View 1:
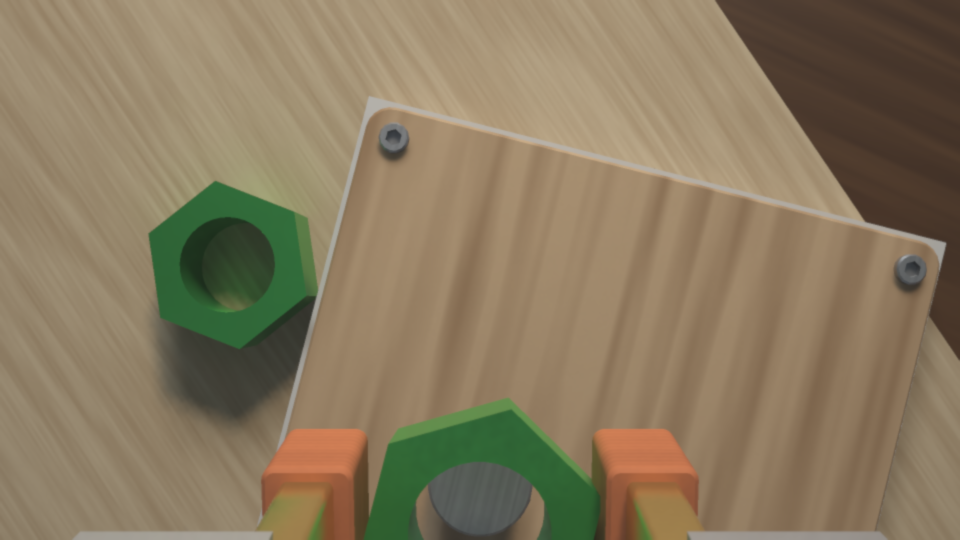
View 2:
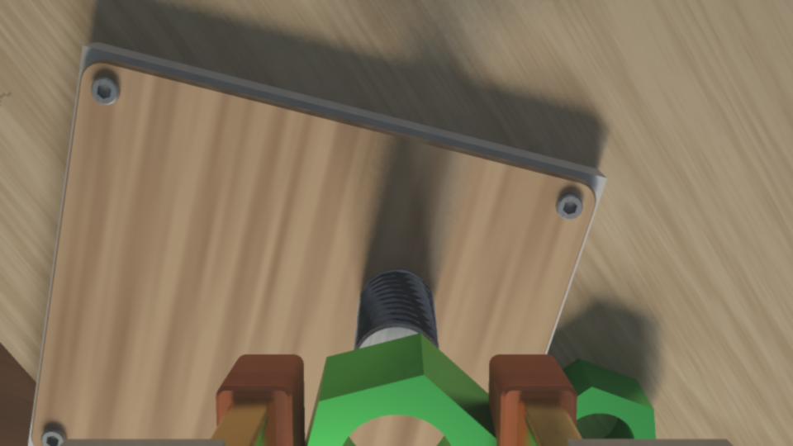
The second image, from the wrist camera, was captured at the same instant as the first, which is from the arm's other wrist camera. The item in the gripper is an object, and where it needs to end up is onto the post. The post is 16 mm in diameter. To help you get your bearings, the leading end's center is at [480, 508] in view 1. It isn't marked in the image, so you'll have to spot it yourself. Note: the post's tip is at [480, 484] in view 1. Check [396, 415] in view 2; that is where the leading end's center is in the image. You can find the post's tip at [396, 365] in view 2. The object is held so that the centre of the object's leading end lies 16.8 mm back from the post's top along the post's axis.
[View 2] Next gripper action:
It's lined up and straight, so guide it straight on.
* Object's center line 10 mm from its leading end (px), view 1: [479, 526]
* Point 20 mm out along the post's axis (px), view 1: [480, 515]
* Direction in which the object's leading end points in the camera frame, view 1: [0.00, 0.03, 1.00]
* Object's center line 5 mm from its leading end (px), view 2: [396, 433]
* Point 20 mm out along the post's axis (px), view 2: [396, 426]
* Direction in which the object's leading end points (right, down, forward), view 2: [0.00, -0.30, 0.95]
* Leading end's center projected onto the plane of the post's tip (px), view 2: [396, 365]
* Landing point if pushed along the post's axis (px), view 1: [480, 483]
